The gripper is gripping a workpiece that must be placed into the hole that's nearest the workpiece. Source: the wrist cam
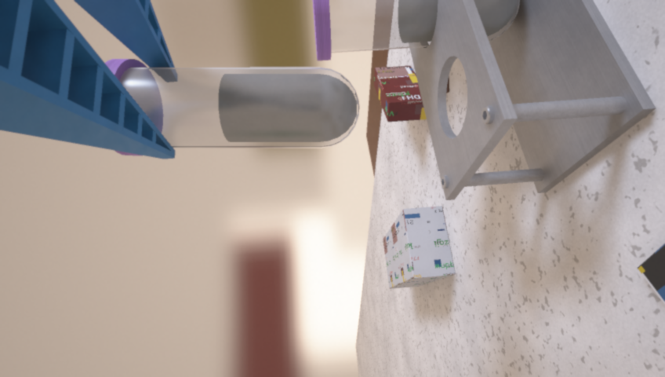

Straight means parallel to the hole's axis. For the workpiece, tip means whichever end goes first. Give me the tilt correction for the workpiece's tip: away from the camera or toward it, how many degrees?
Away from the camera, 3°
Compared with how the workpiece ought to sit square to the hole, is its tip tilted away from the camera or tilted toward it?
Toward it
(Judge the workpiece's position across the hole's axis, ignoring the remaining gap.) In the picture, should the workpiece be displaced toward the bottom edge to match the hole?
No
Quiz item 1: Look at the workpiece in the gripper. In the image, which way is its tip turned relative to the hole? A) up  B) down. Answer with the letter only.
B
